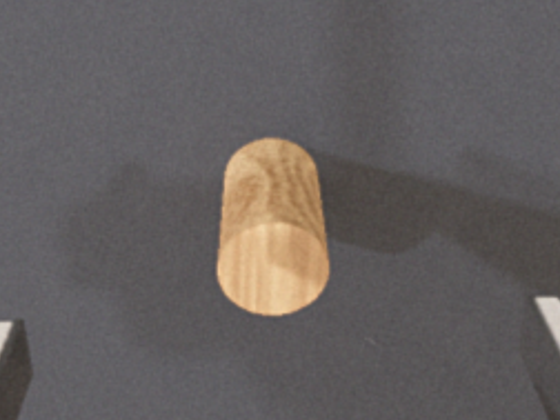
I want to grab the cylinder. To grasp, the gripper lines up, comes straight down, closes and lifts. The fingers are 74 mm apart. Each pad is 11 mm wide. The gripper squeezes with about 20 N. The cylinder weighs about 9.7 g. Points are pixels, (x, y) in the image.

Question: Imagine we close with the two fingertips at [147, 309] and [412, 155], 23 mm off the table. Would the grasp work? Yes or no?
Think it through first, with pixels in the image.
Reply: Way in: clear.
The fingers overlap it by 13 mm from their tips.
Width at the pads: 23 mm
Once gripped, the pads press on it head-on.
Weight: about 9.7 g
Center of mass: [272, 220], 1 mm horizontally from the middle of where it's gripped
The pads can hold that.
Answer: Yes
